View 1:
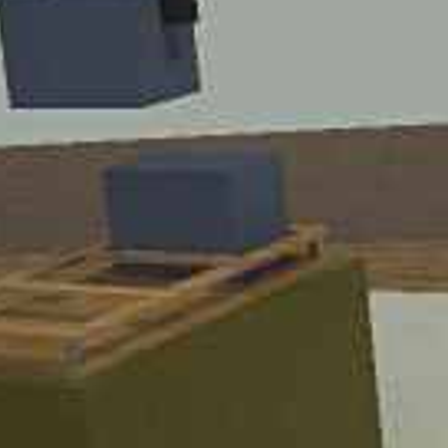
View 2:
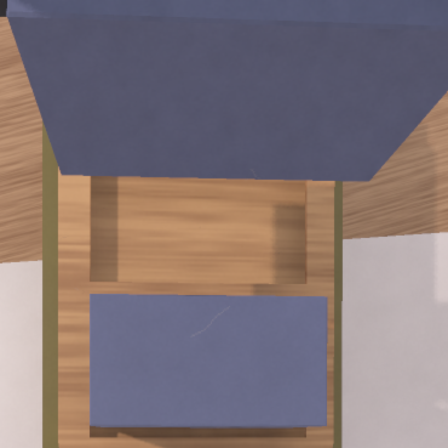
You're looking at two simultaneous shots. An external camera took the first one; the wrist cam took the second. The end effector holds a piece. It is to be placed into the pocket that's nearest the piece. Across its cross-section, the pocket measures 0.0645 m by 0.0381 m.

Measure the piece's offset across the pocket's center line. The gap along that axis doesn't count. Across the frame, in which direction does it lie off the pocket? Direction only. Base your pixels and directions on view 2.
left
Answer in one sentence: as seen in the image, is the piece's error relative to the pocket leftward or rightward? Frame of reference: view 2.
Its error is leftward.
